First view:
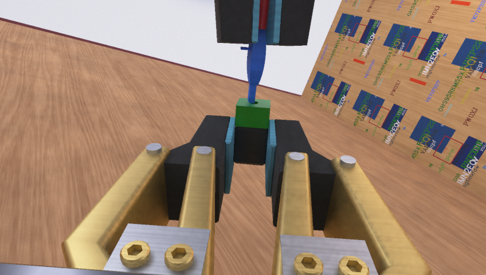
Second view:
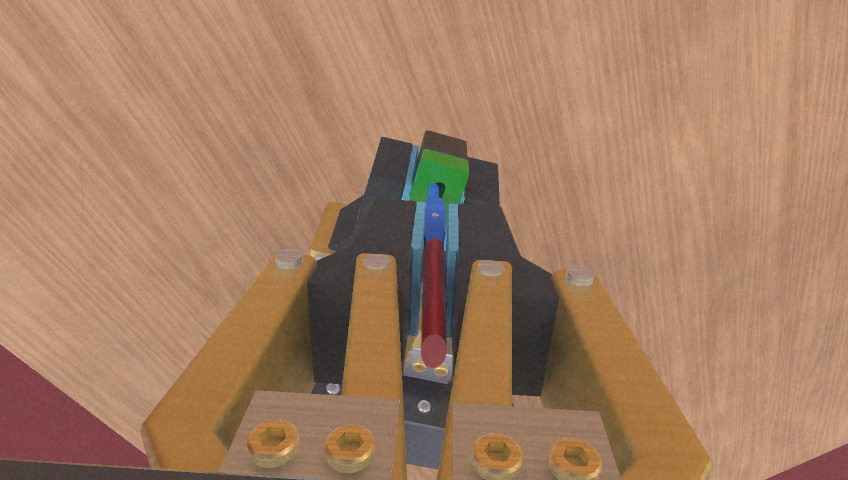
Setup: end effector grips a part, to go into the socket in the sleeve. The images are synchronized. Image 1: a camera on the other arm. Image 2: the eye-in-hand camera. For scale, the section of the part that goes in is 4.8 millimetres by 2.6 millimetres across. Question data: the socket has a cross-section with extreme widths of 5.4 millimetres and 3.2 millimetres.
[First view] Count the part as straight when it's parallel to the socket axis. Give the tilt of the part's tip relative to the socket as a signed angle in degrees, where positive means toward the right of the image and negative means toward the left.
-3°

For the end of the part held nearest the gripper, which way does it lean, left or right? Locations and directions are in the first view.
right

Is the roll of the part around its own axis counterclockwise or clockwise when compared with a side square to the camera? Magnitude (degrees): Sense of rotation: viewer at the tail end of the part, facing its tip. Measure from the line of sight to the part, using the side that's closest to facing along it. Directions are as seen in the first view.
Hard to tell from this view: probably between 22° clockwise and 17° counterclockwise. I'd look again from closer, or from another side.

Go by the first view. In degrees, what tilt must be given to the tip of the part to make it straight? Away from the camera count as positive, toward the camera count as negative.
-5°

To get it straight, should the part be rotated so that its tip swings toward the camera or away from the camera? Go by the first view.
Toward the camera

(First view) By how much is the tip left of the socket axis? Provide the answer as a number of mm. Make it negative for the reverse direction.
1.2

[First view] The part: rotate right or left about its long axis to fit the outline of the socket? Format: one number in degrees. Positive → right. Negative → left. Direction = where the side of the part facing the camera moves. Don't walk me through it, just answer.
-14
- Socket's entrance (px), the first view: [254, 102]
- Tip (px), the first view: [251, 101]
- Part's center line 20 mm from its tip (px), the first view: [256, 49]
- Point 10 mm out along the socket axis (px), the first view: [255, 77]
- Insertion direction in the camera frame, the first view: [-0.06, 0.95, 0.32]
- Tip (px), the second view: [433, 191]
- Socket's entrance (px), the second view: [438, 191]
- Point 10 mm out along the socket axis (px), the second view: [437, 208]
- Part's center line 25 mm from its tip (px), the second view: [433, 247]
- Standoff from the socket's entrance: 0.4 mm
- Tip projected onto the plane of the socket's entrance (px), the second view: [433, 190]
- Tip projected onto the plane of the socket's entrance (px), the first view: [250, 102]
